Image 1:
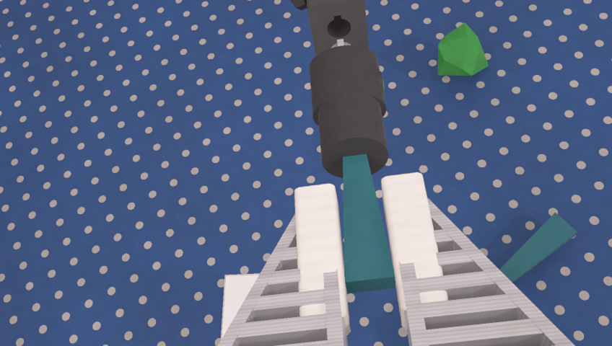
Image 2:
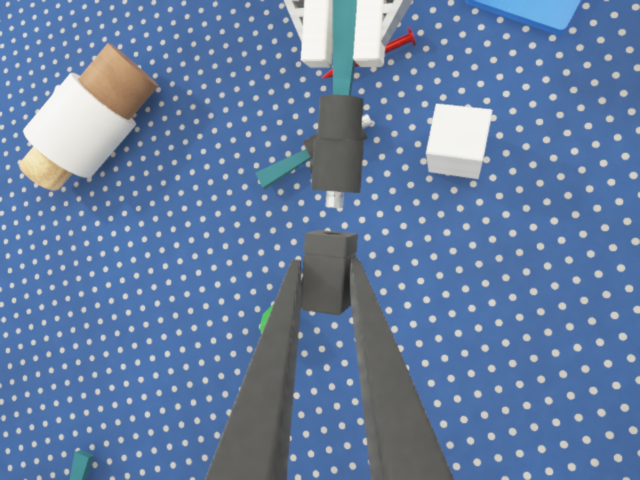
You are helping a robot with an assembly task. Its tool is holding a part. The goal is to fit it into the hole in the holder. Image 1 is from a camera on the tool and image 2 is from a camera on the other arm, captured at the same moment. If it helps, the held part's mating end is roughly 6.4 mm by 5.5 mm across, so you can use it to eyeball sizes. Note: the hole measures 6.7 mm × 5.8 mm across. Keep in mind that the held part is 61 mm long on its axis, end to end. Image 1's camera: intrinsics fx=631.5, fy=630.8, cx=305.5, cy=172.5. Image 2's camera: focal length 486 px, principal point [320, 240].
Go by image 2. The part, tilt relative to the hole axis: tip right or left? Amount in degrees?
0 degrees
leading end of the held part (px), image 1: [341, 50]
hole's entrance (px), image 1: [339, 28]
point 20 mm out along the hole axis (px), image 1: [346, 85]
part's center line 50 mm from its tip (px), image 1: [363, 229]
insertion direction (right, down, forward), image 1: [-0.05, -0.78, 0.63]
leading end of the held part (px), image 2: [334, 207]
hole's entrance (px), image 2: [332, 233]
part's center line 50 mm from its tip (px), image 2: [345, 41]
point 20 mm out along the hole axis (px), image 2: [336, 169]
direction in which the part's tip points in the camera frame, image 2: [-0.07, 0.99, 0.11]
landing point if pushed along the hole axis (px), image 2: [332, 233]
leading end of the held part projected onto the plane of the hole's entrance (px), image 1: [338, 28]
